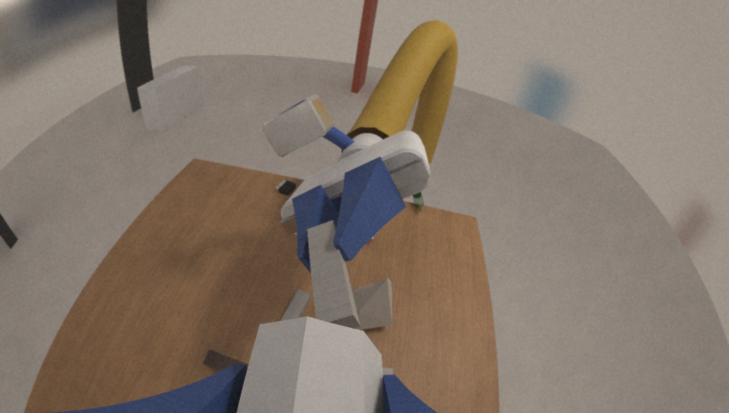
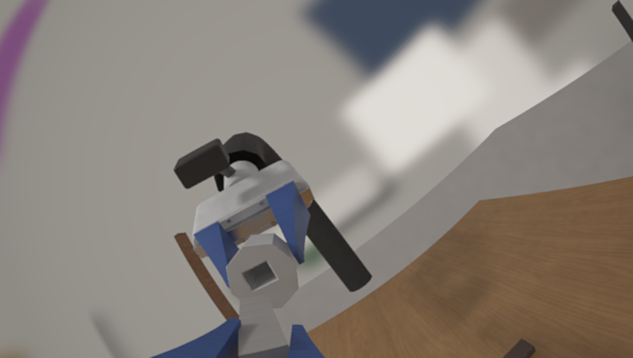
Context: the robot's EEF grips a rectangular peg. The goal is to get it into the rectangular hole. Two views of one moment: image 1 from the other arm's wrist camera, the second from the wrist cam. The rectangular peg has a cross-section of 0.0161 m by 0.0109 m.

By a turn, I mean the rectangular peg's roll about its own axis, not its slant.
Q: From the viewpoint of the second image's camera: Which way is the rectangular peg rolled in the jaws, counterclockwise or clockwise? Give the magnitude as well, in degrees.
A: Counterclockwise, 15°

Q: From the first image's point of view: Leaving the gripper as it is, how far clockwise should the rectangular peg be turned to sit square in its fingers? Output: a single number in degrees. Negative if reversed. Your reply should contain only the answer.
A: -15
